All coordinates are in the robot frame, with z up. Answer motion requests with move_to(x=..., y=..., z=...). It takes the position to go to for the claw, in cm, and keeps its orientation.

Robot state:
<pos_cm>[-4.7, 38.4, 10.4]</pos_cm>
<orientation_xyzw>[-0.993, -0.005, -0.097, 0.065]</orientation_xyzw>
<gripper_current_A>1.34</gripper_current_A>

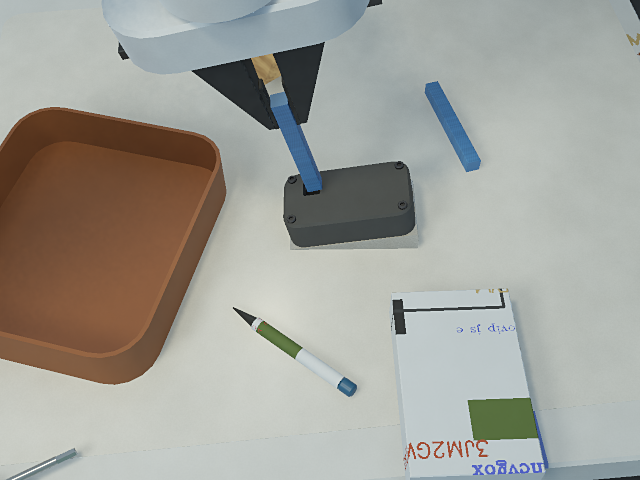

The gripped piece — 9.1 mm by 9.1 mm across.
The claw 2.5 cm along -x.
move_to(x=-7.2, y=38.4, z=10.4)
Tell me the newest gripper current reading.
1.34 A
